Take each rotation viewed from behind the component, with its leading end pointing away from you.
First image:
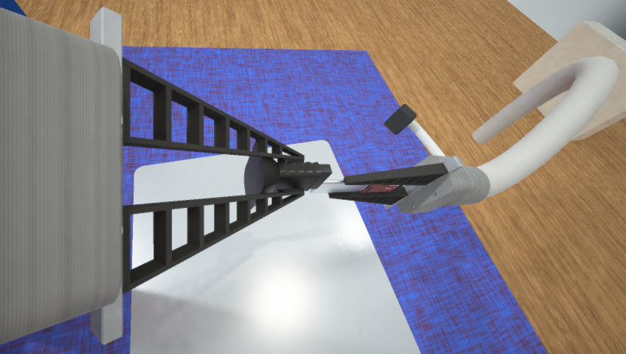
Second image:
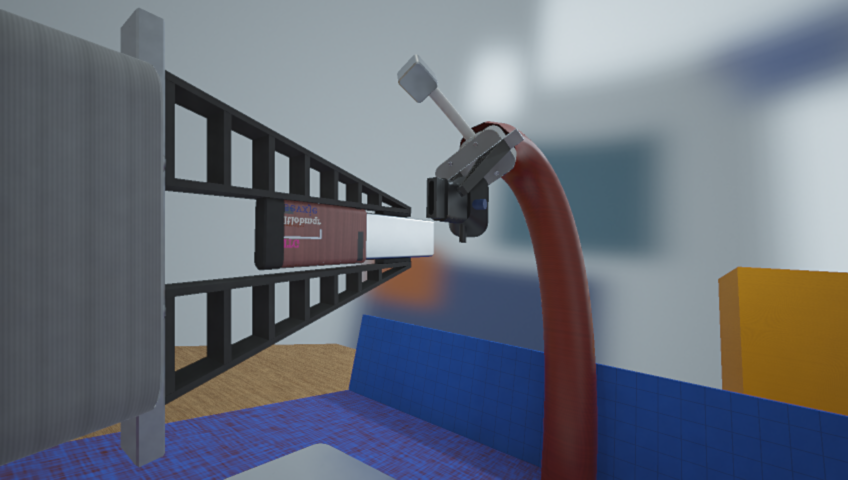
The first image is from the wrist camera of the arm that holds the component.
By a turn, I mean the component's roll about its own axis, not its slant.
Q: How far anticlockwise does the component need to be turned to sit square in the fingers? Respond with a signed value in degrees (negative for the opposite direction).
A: -30
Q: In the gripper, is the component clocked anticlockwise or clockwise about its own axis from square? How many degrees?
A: 30° anticlockwise
